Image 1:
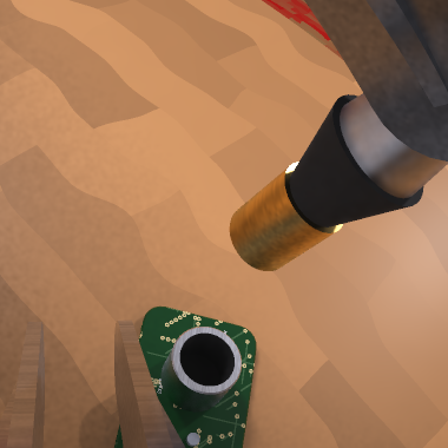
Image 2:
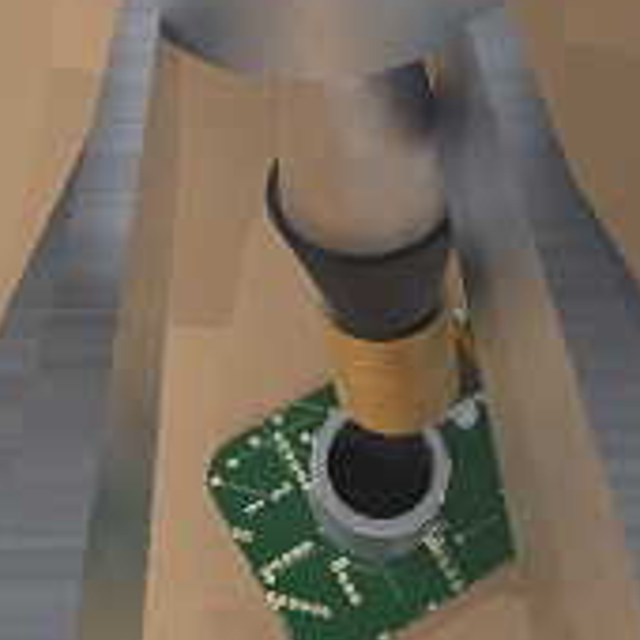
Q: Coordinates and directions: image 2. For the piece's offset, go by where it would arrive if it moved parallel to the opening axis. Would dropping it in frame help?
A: No
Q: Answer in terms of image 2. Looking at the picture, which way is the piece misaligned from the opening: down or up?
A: Down
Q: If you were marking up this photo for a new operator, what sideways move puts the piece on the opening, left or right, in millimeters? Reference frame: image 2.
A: Right, 0.8 mm
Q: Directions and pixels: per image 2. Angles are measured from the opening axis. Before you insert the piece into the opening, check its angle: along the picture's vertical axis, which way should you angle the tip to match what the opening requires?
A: Up
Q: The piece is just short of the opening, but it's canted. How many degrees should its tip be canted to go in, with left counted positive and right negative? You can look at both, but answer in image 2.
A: +7°
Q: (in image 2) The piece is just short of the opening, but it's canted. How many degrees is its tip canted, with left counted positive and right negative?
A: -7°
